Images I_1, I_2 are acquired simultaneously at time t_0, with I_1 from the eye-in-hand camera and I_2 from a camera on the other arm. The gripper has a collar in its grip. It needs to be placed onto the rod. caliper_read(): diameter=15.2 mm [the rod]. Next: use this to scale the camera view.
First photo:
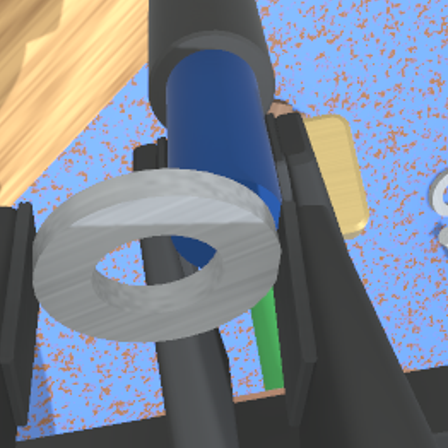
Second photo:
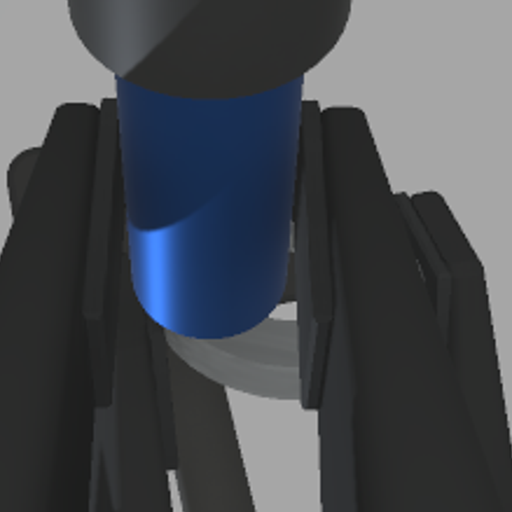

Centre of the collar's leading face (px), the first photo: (154, 248)
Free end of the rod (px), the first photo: (227, 227)
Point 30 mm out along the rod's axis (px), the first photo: (248, 399)
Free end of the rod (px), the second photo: (209, 269)
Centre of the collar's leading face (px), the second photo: (288, 269)
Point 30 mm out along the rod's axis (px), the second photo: (209, 409)
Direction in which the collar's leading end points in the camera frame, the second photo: [0.04, -0.87, -0.49]
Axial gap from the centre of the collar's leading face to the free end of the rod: 9.5 mm
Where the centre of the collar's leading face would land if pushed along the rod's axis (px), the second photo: (292, 218)
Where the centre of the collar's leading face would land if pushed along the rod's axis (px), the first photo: (154, 203)

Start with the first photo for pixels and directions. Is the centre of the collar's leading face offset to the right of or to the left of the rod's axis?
Left

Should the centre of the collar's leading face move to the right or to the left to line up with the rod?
Right

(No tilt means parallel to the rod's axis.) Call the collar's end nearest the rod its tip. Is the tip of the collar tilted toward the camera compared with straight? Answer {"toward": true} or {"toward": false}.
{"toward": true}

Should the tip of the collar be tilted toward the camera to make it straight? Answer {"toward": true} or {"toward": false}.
{"toward": false}

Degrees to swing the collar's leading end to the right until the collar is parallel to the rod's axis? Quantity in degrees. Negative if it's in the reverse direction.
+5.2

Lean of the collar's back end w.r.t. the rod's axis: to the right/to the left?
Right

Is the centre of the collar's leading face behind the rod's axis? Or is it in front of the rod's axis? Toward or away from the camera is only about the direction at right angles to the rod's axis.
In front

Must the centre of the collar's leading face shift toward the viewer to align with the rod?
No
